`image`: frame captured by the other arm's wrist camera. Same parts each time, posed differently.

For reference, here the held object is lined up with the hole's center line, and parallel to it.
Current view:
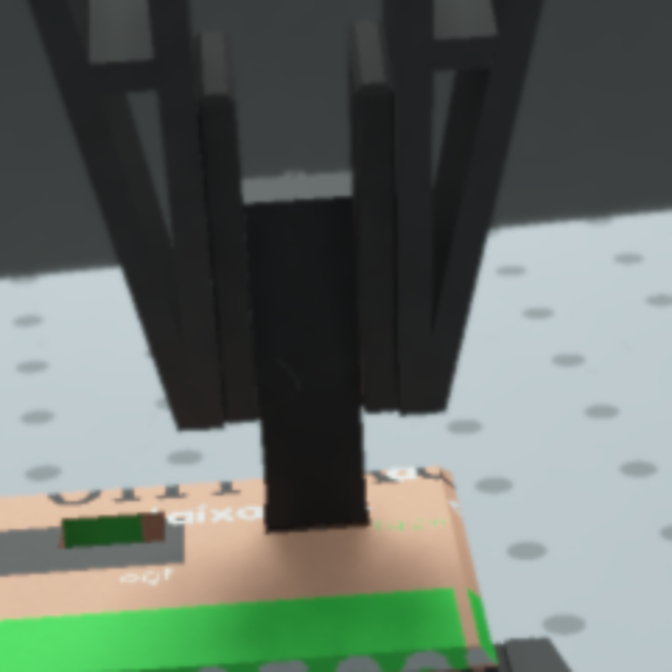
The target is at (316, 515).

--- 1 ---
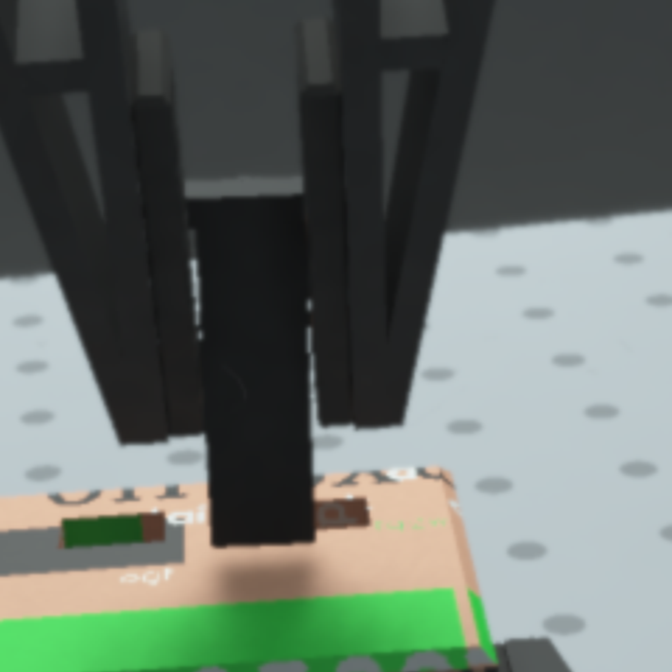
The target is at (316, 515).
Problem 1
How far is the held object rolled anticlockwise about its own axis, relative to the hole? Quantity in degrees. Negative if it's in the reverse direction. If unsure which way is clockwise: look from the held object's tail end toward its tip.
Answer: 0

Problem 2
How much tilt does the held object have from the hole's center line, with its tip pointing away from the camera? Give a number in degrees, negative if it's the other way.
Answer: -5

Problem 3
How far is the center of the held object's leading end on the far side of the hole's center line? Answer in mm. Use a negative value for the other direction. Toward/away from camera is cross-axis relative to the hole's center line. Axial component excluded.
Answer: -6.7

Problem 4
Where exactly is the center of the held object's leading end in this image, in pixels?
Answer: (262, 536)

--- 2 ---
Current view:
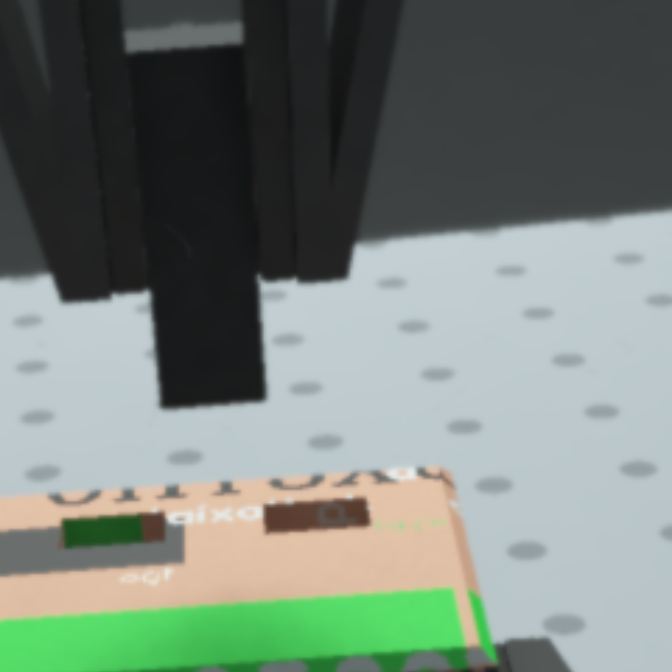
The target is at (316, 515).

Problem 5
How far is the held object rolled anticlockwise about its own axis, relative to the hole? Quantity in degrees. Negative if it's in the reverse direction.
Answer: 2

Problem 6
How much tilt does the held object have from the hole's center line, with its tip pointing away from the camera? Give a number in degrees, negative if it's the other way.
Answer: 0

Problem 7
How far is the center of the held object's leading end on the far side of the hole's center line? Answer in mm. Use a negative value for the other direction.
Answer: -5.2

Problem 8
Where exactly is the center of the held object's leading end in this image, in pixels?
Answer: (212, 395)

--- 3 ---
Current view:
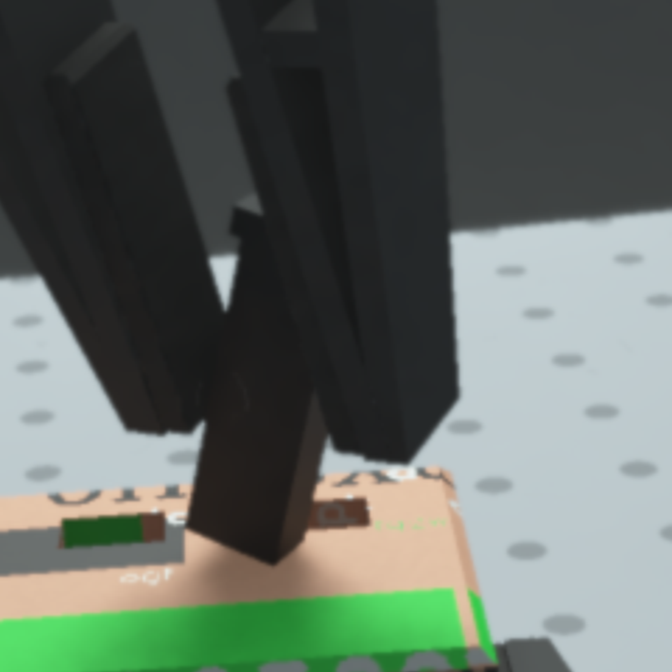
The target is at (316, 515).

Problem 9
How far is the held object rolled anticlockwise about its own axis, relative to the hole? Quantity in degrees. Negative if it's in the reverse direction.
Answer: -29

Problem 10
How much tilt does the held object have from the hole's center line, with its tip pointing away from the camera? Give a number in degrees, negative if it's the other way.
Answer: 4

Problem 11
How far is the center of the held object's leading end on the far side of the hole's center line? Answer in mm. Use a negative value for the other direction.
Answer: -5.1

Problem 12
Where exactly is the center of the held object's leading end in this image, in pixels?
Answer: (243, 538)

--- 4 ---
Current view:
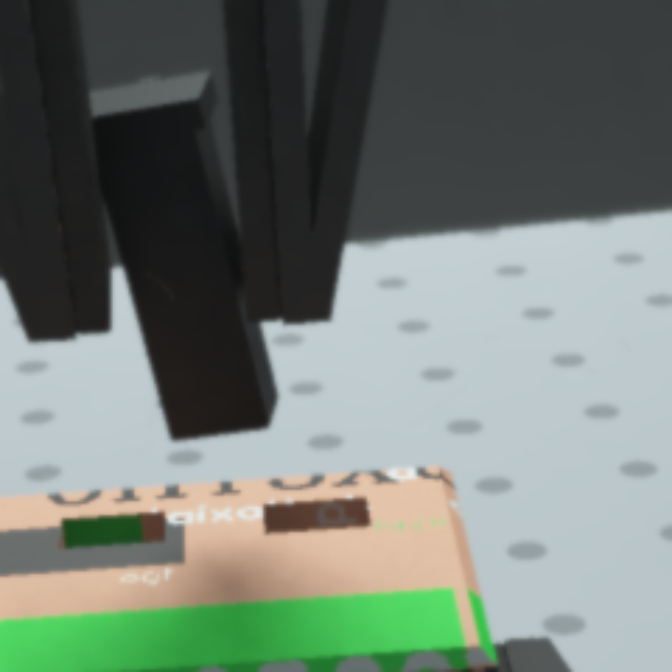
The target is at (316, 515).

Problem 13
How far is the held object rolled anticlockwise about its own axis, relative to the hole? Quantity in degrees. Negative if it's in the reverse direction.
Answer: -10

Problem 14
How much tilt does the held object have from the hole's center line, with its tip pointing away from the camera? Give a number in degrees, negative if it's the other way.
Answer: 3

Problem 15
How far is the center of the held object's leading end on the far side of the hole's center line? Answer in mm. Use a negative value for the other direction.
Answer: 0.0

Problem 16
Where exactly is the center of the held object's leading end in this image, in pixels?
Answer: (226, 422)

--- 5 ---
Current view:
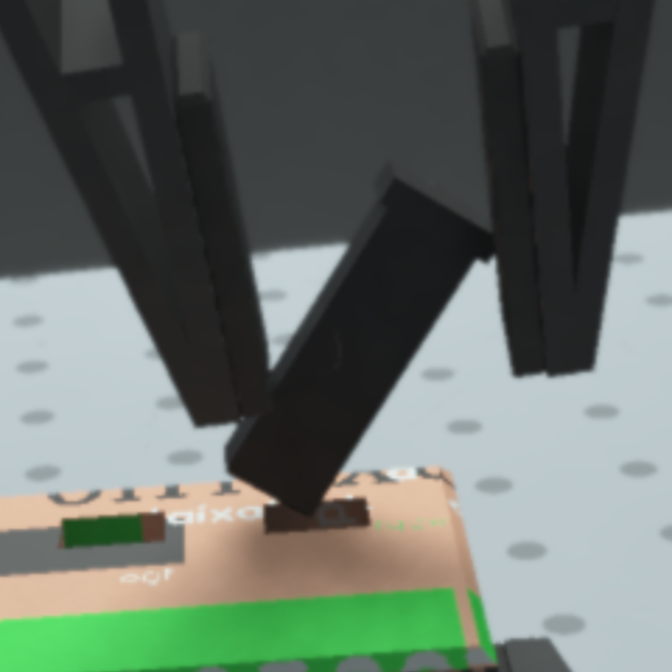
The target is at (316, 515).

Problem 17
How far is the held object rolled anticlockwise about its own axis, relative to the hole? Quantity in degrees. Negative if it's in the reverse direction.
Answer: 0

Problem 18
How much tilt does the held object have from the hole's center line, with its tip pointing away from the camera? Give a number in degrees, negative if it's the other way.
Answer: -4

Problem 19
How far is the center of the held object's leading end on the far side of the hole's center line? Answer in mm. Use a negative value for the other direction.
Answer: 1.1

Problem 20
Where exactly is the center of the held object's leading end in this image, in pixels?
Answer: (265, 485)

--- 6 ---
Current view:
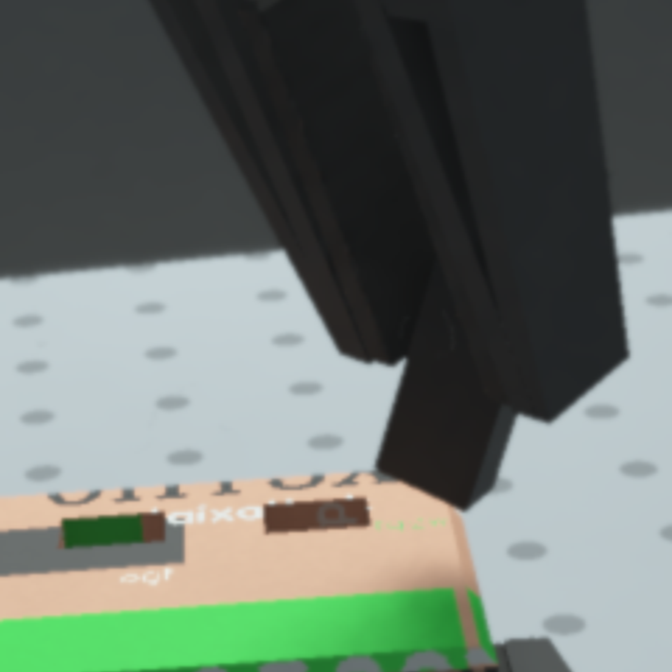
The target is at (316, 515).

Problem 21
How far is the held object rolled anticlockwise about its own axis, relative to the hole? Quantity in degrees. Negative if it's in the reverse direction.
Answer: -30

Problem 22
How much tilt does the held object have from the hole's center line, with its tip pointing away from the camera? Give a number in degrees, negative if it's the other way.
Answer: 4

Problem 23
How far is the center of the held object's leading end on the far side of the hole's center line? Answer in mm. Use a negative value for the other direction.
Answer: -6.7

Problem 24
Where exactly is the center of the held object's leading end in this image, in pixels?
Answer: (432, 482)

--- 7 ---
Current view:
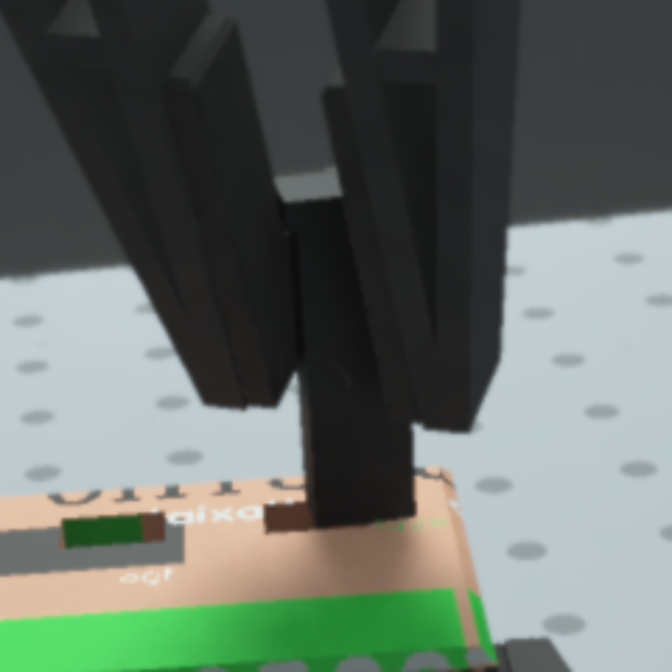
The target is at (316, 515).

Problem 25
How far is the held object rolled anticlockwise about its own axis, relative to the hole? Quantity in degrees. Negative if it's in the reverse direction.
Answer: 7

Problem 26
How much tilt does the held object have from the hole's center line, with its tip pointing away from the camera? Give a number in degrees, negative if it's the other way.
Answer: 1

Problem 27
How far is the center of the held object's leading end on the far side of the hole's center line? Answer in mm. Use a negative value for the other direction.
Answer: -1.9

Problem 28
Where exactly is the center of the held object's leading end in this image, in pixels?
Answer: (360, 511)
